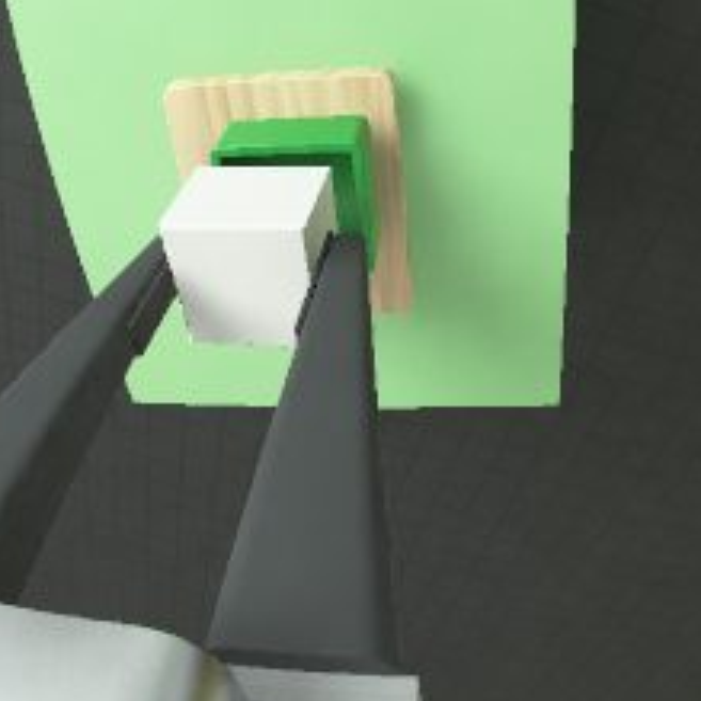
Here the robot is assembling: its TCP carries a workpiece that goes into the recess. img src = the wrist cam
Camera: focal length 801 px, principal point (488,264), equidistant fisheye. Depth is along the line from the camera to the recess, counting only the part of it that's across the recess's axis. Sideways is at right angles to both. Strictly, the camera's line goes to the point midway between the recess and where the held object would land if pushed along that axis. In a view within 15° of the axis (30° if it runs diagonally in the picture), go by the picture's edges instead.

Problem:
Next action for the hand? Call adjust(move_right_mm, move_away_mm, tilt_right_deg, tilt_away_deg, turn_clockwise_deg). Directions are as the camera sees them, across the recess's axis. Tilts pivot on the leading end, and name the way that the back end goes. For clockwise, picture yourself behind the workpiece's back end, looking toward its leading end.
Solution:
adjust(3.9, 0.1, 2, -1, -1)
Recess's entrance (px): (293,213)
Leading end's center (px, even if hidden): (272,224)
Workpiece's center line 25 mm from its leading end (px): (245,282)
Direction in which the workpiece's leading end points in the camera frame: [0.04, -0.58, 0.82]
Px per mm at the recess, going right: 3.7
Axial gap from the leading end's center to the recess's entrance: 9 mm
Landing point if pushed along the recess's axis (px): (279,207)
